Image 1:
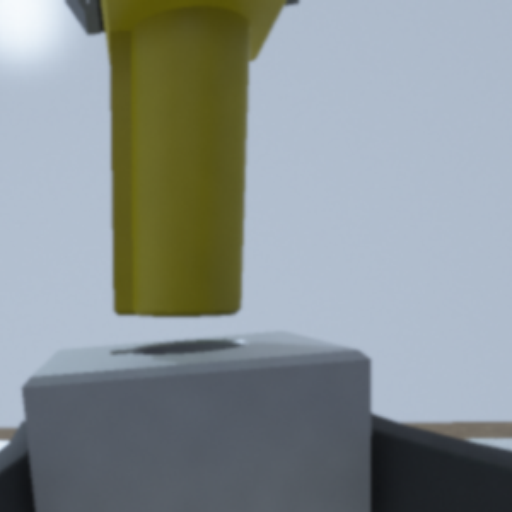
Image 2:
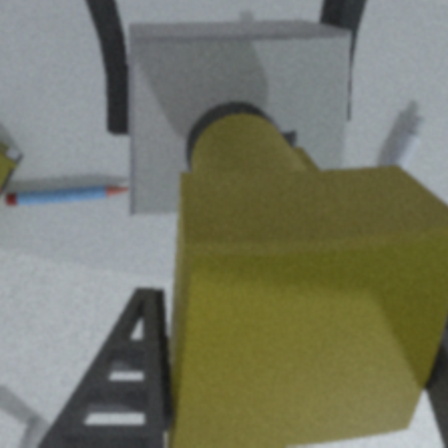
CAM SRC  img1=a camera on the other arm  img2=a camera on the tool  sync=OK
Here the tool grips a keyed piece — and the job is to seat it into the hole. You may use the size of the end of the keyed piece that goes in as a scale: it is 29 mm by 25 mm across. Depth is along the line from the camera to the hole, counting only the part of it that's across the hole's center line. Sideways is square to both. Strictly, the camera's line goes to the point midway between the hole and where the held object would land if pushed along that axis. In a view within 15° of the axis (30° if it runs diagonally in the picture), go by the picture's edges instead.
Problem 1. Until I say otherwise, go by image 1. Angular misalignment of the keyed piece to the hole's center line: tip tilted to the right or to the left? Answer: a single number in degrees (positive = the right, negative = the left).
-4
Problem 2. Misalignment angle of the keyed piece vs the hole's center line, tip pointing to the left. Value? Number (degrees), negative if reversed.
4
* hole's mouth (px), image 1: [187, 346]
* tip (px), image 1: [185, 314]
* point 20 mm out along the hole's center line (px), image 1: [182, 257]
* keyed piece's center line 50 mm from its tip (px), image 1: [188, 75]
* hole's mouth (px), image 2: [233, 149]
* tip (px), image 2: [239, 158]
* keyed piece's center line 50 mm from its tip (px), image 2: [273, 245]
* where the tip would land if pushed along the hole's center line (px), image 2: [233, 150]
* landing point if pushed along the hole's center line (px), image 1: [187, 346]
